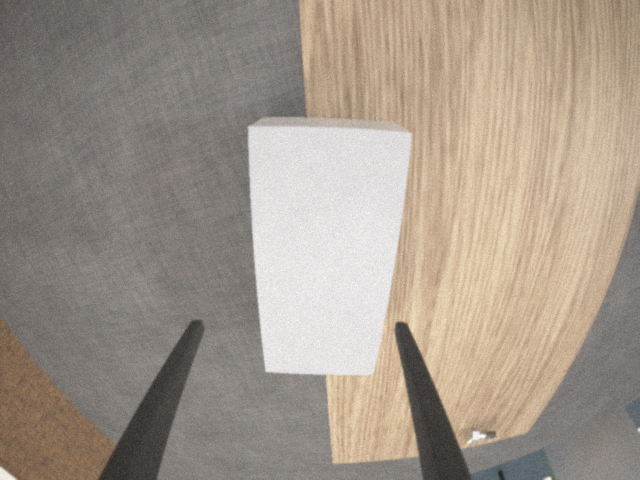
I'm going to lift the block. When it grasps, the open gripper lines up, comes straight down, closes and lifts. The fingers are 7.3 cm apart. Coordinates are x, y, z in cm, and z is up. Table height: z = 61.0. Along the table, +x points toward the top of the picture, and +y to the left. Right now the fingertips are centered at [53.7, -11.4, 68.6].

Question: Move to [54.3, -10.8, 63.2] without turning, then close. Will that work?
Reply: No
